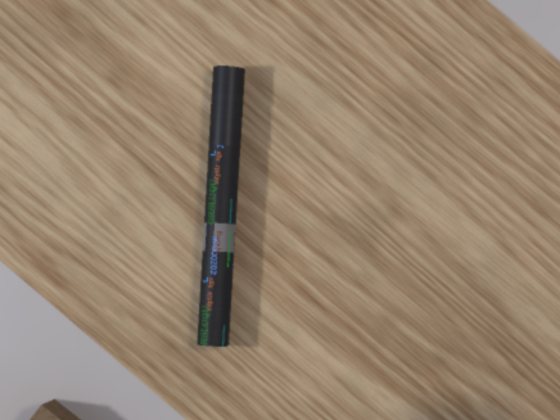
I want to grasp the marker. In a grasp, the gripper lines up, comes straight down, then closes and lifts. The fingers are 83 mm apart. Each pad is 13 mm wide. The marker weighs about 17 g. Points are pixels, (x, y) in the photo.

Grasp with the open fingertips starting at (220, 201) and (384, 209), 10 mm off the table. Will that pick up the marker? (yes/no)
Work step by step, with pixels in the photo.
Way in: a finger hits the marker at (217, 213).
Answer: no
